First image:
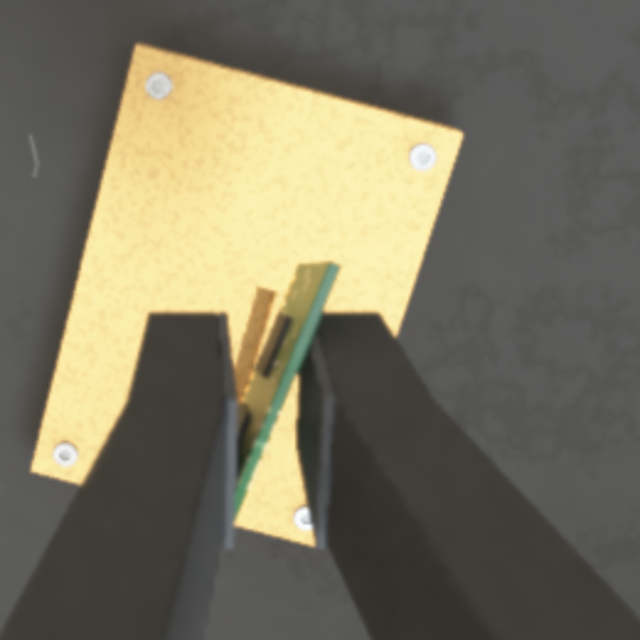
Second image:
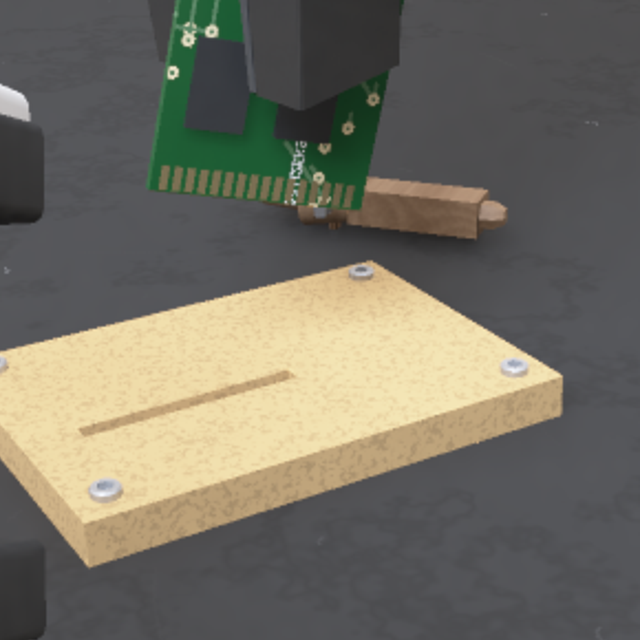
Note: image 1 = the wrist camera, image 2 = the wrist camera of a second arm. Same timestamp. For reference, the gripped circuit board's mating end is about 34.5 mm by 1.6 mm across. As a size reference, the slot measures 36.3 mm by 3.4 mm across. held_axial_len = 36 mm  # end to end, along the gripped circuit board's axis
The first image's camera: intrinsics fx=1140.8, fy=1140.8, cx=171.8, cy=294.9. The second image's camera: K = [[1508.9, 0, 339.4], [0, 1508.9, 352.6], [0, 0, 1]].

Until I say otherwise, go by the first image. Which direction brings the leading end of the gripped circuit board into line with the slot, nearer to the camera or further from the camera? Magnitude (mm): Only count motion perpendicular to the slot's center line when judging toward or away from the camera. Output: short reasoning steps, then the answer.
The first image: leading end at (259, 369), slot at (239, 381)
The second image: leading end at (256, 200), slot at (191, 400)
Let g be the gap along the axis, d the offset away from the first image's camera, and s the offset to the right in the first image
s ≈ 3.4 mm
In the first image it looks -1.9 mm out along the axis: 0.33 g + 0.94 d - 0.02 s = -1.9
In the second image it looks 29.3 mm out along the axis: 0.89 g - 0.3 d - 0.35 s = 29.3
Solving: g = 30.0 mm, d = -12.5 mm
So: further, 12.5 mm

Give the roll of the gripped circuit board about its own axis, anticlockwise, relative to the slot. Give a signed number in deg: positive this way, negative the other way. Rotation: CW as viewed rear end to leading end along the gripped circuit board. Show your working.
Across its leading end, its midline runs from (216, 473) to (302, 265)
Matched to the slot, that would run from (230, 477) to (289, 261)
So it's rolled about 7° clockwise
So: -7

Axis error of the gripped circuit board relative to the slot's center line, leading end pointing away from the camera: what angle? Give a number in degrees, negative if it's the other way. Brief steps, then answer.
Leading end at (259, 369)
30 mm back along its center line: (277, 388)
If it were straight, that would be at (263, 445)
The difference has a component of 53.6 px nearer to the camera
At about 7.33 px/mm, that's 53.6 / 7.33 = 7.3 mm
Its rear end leans asin(7.3 / 30) = 14° that way, so its leading end points further from the camera
So: 14

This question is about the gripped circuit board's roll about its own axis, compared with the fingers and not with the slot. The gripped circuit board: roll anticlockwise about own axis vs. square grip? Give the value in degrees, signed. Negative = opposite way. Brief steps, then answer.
Across its leading end, its midline runs from (216, 473) to (302, 265)
Square in the fingers, that would run from (259, 481) to (259, 257)
So it's rolled about 22° clockwise
So: -22

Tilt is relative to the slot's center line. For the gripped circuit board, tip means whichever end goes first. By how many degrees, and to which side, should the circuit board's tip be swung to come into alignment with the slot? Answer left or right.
4 degrees, right
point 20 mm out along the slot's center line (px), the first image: (239, 422)
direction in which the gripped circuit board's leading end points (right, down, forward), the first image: [0.00, -0.02, 1.00]
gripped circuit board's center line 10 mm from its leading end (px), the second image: (268, 135)
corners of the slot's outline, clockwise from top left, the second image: (77, 426), (288, 368), (298, 375), (86, 435)
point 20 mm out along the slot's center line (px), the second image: (183, 281)
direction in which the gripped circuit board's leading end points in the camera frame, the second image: [-0.20, 0.93, 0.30]
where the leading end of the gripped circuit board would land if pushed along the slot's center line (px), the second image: (264, 378)
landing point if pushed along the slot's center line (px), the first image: (257, 315)

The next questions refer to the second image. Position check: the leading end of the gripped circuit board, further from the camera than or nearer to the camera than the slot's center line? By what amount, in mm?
further, 6.0 mm

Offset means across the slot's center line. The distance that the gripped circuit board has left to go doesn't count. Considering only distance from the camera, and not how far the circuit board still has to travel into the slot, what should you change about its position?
Move it closer to the camera

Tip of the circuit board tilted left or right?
Left

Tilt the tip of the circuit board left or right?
Right
